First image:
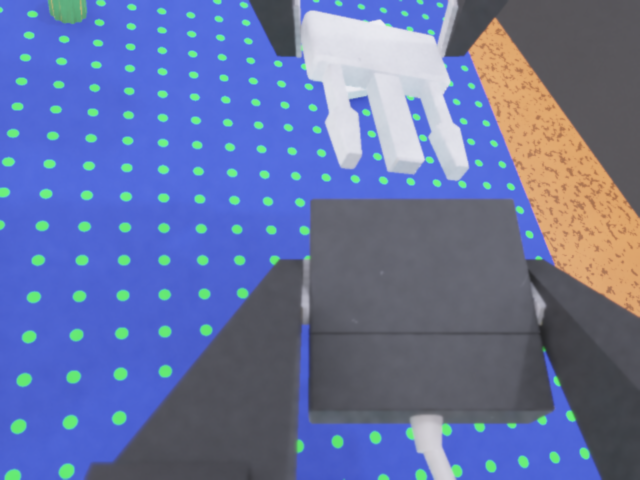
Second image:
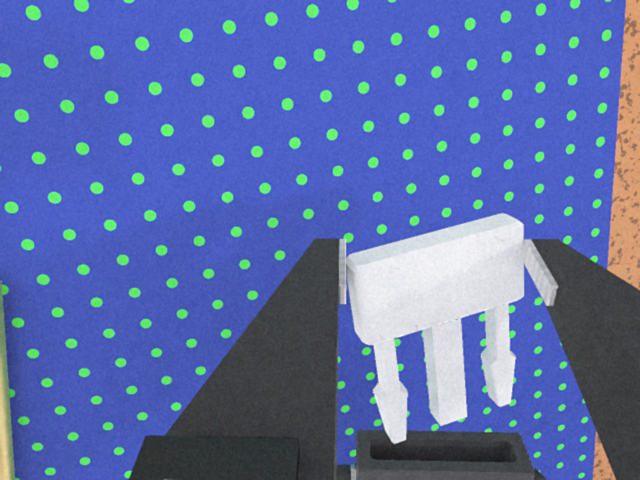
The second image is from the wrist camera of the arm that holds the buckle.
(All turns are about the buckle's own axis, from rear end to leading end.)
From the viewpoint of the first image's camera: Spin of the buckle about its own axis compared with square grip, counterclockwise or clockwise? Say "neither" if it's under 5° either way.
Clockwise

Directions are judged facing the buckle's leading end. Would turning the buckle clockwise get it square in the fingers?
No

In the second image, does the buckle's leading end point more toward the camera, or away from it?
Away

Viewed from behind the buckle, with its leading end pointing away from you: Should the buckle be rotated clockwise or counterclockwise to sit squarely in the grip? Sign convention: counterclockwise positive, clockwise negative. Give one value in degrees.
-18.7
